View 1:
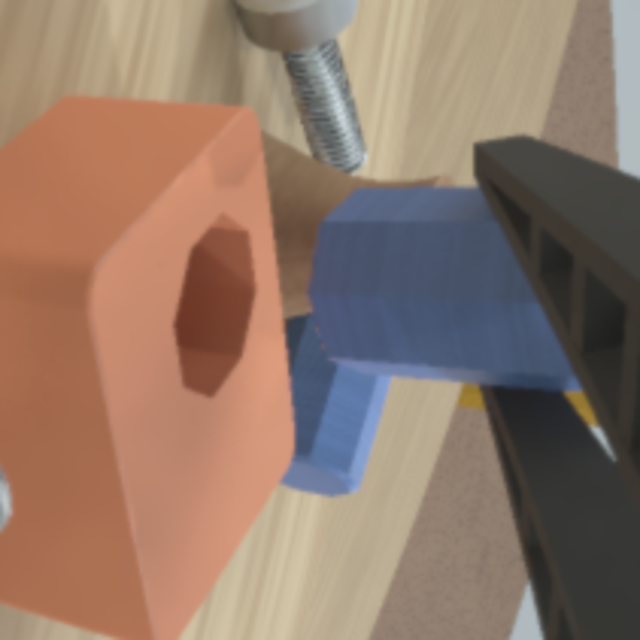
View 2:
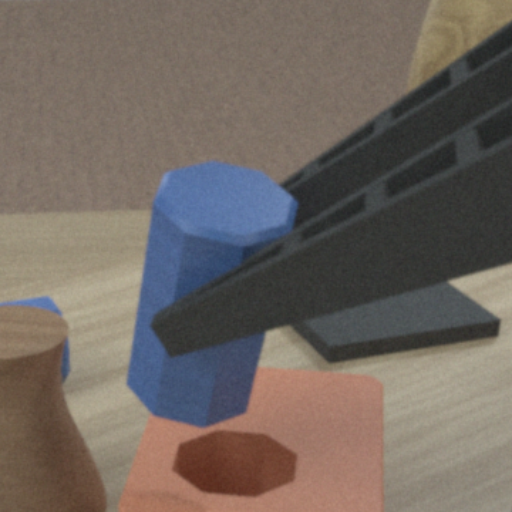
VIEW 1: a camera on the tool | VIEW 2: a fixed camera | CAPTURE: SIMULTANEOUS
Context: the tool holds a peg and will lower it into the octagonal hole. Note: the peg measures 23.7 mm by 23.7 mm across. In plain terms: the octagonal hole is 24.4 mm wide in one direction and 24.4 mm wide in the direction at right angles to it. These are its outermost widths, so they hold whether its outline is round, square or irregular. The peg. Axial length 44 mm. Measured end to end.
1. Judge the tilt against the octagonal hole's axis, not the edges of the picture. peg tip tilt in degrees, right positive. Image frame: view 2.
-8
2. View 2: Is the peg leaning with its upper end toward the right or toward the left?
Its upper end is leaning toward the right.
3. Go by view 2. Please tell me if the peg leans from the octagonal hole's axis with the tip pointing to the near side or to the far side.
far side
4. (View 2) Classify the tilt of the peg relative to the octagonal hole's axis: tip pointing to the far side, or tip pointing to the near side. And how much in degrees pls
13° to the far side
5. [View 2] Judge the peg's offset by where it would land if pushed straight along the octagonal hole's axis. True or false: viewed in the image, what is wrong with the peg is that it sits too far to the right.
False
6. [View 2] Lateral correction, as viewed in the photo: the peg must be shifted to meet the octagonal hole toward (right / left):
Right
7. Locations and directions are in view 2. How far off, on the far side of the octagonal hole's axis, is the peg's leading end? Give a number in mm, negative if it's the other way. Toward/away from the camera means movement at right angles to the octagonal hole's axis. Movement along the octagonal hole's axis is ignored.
0.2
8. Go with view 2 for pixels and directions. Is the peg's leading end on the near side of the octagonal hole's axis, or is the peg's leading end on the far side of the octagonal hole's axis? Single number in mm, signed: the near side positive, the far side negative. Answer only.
-0.2
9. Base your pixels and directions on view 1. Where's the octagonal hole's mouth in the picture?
(217, 306)
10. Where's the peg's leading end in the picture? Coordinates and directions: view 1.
(353, 281)
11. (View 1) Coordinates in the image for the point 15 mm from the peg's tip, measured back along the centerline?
(449, 285)
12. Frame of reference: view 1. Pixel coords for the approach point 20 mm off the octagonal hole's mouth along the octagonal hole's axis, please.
(354, 327)
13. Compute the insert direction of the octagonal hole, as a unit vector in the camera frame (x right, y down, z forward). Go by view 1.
[-0.83, -0.08, 0.55]
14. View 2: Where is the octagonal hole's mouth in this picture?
(235, 462)
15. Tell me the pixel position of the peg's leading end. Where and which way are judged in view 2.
(189, 387)
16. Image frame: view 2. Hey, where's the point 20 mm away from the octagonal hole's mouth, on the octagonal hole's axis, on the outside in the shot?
(238, 374)
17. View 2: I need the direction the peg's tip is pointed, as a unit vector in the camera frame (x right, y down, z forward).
[-0.11, 0.73, 0.68]
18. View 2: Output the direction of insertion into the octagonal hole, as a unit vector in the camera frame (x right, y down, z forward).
[0.01, 0.87, 0.50]
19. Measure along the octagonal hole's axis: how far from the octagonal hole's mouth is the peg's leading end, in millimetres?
16.7 mm
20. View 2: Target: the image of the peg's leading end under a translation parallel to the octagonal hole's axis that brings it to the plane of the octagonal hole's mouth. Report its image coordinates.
(188, 460)
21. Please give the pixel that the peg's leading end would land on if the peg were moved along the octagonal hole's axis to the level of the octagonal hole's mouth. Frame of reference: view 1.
(244, 266)
